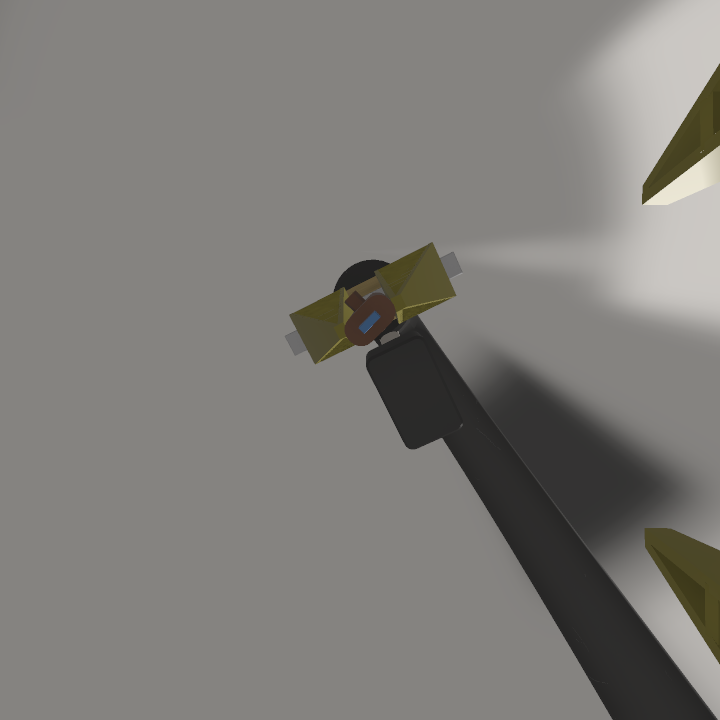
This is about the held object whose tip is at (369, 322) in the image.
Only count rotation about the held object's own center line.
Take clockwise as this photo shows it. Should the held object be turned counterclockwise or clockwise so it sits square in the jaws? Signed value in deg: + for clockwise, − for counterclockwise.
19
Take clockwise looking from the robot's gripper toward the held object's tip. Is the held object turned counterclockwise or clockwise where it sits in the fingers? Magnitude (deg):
19° clockwise
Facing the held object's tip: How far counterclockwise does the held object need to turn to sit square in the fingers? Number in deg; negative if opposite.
-19
